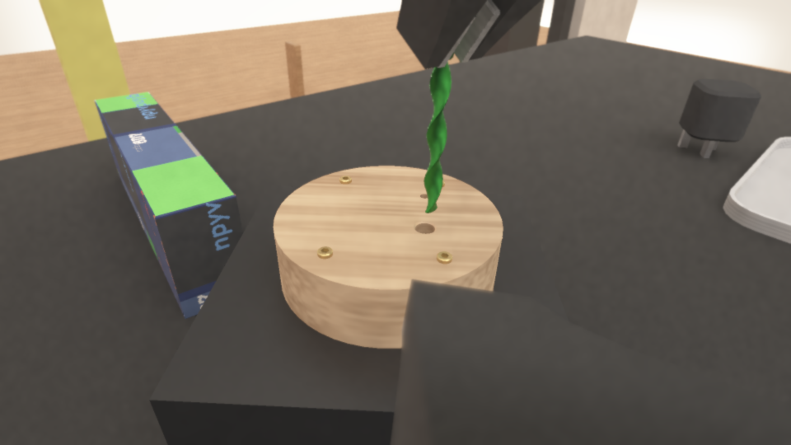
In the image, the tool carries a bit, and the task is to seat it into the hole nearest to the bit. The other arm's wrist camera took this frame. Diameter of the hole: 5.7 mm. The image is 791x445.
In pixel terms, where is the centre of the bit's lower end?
(431, 209)
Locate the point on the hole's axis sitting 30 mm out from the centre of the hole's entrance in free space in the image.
(431, 127)
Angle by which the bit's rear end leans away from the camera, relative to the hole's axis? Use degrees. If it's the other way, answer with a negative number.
0
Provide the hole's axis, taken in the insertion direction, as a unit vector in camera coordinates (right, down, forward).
[-0.02, 0.84, 0.54]
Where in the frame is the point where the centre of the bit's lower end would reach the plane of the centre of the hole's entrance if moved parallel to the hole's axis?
(430, 226)
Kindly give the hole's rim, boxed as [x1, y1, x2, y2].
[415, 221, 435, 232]
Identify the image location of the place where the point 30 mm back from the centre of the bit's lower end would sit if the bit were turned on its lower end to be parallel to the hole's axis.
(438, 104)
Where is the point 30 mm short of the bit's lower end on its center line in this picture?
(438, 104)
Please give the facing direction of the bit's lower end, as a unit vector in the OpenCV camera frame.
[-0.02, 0.84, 0.54]
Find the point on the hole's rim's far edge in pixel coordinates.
(425, 222)
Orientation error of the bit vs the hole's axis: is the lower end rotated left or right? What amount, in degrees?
0°
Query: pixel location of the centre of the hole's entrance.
(425, 227)
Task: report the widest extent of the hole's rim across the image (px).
20 px
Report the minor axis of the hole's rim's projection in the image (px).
11 px
